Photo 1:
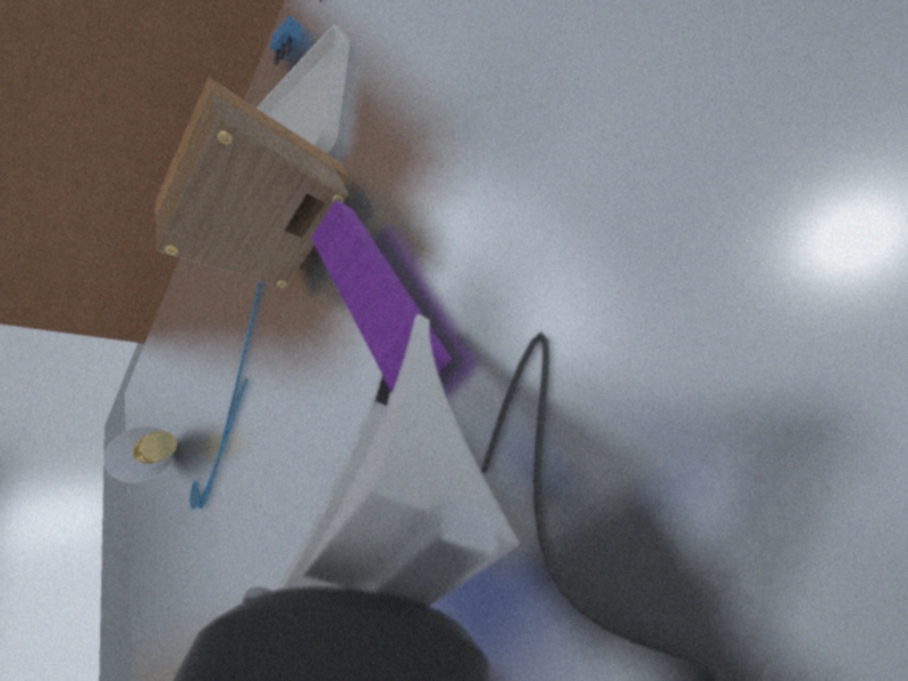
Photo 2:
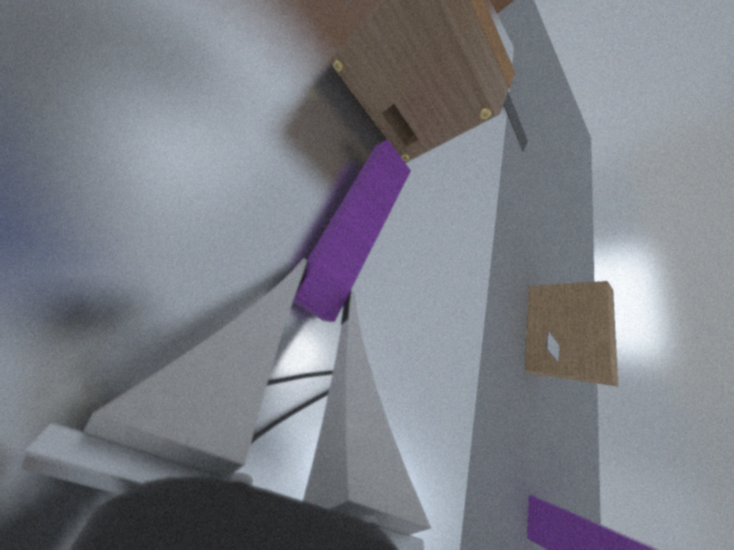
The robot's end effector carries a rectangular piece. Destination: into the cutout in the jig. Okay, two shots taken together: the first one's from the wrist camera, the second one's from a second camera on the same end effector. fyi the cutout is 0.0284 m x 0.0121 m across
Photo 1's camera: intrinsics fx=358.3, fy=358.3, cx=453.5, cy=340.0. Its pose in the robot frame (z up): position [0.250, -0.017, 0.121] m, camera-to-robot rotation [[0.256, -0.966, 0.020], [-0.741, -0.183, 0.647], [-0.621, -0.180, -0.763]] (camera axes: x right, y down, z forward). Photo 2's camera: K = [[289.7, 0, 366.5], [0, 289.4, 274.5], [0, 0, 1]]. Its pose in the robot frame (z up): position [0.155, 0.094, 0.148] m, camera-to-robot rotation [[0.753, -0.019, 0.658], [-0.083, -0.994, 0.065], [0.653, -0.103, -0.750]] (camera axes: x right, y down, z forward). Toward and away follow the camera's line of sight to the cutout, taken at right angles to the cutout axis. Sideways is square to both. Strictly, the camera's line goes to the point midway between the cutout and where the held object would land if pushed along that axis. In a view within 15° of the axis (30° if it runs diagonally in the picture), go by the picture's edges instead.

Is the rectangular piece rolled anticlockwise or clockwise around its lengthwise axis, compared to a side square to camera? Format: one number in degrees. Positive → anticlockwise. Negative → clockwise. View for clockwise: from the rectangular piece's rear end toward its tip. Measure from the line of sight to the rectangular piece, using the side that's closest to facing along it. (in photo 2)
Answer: -27
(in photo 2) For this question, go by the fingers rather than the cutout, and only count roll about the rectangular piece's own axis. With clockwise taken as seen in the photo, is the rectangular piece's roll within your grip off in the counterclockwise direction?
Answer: No
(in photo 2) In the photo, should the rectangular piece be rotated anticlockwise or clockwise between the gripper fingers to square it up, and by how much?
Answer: It should be rotated 12° anticlockwise between the fingers.
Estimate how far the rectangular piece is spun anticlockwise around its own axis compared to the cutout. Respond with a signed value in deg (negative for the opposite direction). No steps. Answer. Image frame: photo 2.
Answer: -1
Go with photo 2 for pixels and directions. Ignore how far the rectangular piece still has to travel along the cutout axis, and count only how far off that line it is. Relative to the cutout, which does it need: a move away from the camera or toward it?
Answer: toward
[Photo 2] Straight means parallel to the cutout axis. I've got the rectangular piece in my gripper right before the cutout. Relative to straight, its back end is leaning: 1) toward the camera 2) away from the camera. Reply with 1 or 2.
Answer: 2
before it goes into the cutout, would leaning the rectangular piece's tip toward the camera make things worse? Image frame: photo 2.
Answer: yes
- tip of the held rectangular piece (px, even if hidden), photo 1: [330, 221]
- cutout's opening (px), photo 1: [304, 216]
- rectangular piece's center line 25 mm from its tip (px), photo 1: [345, 246]
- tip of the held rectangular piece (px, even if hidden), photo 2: [394, 157]
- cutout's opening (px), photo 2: [400, 126]
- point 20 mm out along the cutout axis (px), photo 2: [389, 144]
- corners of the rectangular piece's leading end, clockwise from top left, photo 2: [378, 145], [387, 140], [409, 168], [400, 172]
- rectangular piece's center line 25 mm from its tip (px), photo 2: [380, 182]
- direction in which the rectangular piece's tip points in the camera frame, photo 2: [0.41, -0.83, 0.39]
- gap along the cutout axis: 15 mm
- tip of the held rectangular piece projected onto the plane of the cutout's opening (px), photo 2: [401, 144]
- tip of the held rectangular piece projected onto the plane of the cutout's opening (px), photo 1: [324, 208]
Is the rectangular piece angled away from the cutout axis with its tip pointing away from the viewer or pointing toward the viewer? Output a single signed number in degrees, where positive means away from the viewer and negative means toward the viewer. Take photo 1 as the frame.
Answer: -1
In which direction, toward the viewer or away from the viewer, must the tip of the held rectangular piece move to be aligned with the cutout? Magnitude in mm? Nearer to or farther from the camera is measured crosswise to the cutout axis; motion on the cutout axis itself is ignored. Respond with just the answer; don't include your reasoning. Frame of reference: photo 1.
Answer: 2 mm away
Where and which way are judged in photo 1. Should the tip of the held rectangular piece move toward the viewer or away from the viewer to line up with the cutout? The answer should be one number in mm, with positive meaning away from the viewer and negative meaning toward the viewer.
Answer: 2
